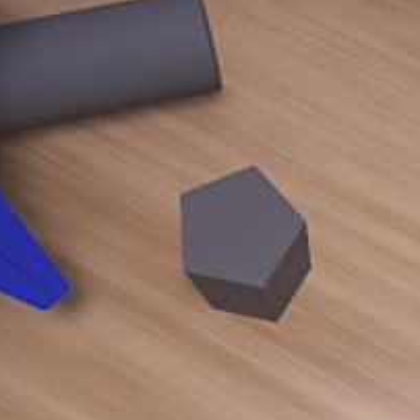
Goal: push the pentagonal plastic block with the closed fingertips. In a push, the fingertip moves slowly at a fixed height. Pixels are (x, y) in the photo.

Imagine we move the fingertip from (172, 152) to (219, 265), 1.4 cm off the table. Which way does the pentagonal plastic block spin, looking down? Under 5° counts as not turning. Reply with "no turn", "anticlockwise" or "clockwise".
anticlockwise
